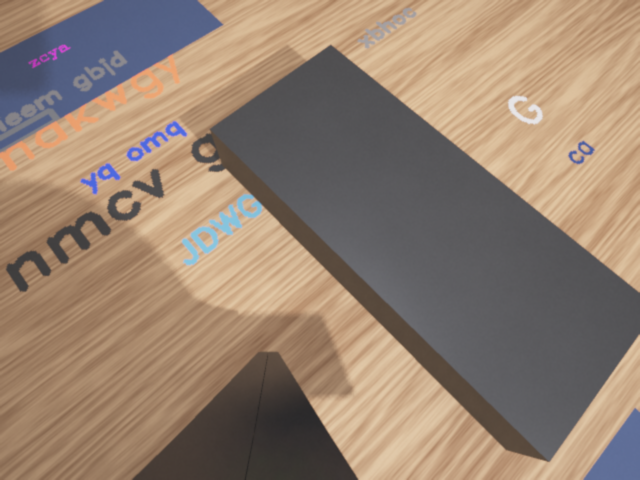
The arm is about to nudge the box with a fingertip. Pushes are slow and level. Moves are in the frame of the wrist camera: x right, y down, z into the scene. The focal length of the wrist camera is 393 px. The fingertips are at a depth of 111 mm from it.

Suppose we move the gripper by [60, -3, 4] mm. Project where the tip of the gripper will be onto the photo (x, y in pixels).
[477, 341]

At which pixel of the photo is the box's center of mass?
[409, 226]

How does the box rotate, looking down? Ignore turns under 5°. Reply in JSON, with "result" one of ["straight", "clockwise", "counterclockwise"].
{"result": "counterclockwise"}

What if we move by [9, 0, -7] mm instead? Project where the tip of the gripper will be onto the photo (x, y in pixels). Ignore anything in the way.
[299, 365]
